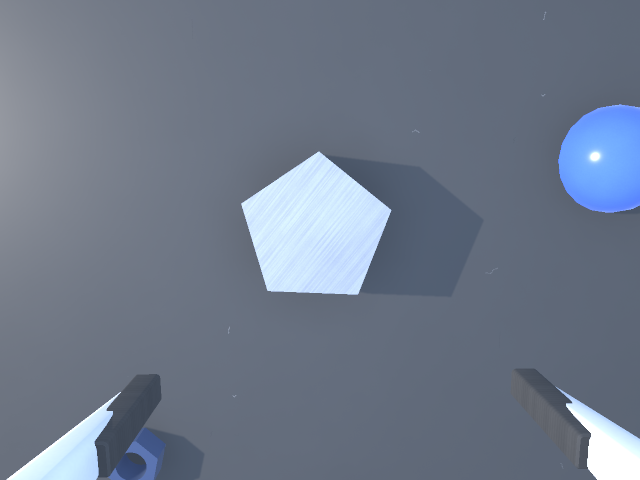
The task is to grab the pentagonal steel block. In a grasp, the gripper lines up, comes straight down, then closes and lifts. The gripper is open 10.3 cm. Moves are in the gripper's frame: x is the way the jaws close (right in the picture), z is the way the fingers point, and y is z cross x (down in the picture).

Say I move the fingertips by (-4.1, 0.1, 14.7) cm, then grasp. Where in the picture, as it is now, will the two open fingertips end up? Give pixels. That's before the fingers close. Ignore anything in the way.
(173, 279) and (342, 277)

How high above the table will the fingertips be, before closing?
2.1 cm

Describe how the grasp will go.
A finger hits the pentagonal steel block on the way in.

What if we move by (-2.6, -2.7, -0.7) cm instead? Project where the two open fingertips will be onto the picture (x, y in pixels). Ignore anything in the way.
(51, 304) and (432, 299)

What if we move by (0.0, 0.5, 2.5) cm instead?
(185, 368) and (480, 364)

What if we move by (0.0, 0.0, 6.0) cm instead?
(208, 322) and (450, 318)

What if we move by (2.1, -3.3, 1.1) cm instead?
(235, 267) and (567, 263)

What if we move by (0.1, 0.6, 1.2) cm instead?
(178, 386) and (497, 381)

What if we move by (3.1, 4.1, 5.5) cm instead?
(281, 418) and (522, 414)

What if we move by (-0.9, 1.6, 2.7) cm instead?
(162, 394) and (450, 390)
